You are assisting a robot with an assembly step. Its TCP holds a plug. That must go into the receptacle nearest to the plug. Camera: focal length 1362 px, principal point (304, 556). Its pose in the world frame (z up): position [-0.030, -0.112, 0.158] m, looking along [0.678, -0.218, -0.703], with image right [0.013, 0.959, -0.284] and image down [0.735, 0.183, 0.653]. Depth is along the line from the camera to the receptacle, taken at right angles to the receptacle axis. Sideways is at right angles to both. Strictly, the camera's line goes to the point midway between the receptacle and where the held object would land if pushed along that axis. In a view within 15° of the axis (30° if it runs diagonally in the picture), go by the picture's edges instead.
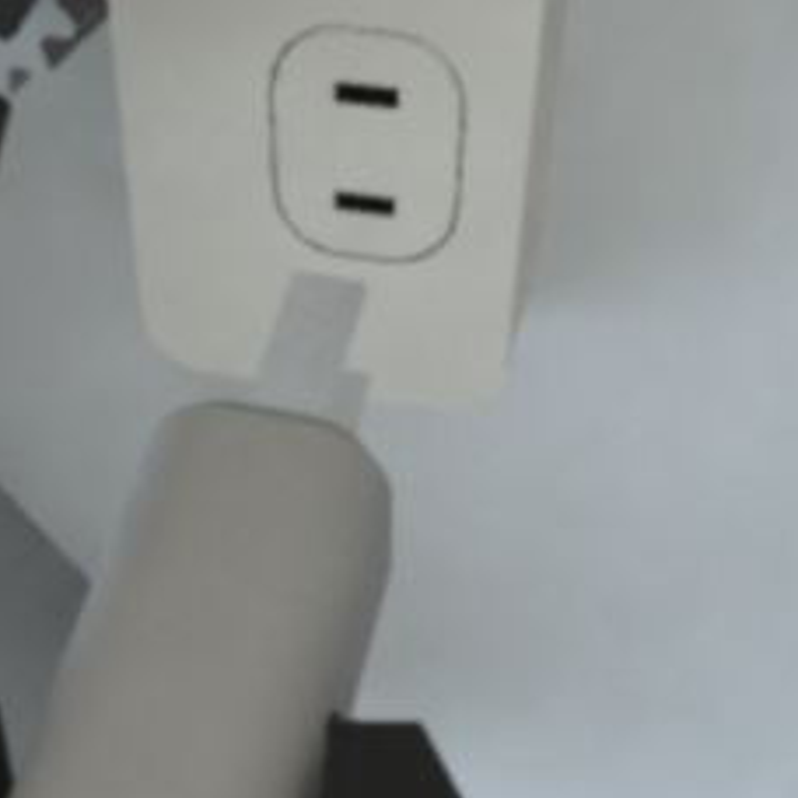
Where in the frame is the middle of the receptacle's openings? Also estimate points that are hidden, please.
(365, 151)
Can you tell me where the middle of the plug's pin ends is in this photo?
(334, 327)
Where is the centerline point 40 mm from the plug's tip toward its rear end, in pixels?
(200, 738)
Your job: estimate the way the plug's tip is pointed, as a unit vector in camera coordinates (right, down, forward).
[0.26, -0.85, 0.46]
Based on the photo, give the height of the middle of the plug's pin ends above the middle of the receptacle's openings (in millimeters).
37.3 mm
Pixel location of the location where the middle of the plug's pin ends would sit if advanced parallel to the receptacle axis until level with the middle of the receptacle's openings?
(427, 142)
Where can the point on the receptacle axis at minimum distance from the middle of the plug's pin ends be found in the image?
(261, 333)
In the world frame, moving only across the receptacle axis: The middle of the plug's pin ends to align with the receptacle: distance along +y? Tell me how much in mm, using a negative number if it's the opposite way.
-6.9
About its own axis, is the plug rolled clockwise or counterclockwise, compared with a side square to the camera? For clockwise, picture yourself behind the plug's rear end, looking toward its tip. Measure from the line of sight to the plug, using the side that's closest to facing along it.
Counterclockwise
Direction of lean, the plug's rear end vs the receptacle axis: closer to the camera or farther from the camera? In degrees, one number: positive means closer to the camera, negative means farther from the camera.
-16
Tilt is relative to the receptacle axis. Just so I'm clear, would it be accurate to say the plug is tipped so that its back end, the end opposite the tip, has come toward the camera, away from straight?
No
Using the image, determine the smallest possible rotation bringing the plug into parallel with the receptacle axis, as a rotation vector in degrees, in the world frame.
[0, -18, 0]
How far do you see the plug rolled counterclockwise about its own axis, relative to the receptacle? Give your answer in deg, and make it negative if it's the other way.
-2
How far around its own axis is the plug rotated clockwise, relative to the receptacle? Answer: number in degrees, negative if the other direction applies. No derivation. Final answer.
2
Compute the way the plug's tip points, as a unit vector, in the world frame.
[-0.31, 0.00, -0.95]
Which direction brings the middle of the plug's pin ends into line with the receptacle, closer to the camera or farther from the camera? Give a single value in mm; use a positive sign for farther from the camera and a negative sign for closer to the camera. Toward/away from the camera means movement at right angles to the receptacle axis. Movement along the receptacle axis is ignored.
4.6
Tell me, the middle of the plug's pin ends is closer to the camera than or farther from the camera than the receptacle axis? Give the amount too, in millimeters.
Closer, 4.6 mm
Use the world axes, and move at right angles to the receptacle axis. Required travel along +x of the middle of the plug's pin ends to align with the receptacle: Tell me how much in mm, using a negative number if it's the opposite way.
1.9
